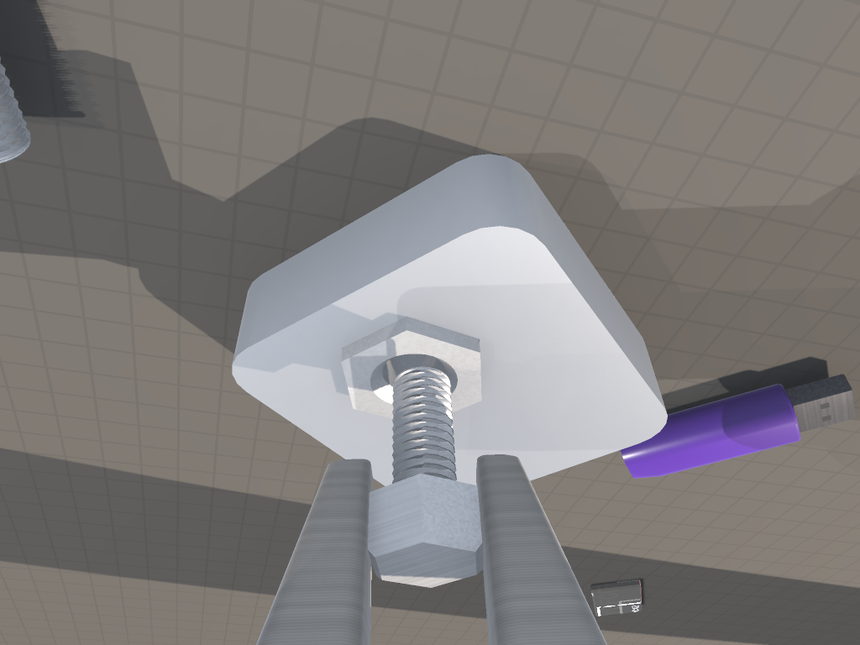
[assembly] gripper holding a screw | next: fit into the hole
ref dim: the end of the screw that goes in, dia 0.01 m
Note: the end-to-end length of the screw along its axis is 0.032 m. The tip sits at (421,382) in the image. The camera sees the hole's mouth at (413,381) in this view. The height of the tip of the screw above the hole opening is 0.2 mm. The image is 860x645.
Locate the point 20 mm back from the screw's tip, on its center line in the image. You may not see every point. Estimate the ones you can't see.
(424,489)

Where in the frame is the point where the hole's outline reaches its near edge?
(413,361)

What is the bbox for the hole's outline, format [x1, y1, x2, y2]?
[382, 361, 445, 400]

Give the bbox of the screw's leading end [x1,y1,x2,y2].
[393, 365, 449, 399]

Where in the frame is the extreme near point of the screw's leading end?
(421,365)

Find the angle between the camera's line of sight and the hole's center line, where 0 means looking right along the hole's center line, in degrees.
52.2

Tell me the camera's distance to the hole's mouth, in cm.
11.9 cm

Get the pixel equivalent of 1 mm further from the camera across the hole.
3.6

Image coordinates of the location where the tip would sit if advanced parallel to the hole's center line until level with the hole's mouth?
(421,381)

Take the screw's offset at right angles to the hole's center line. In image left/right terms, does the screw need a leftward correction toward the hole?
Yes

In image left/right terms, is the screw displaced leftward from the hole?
No
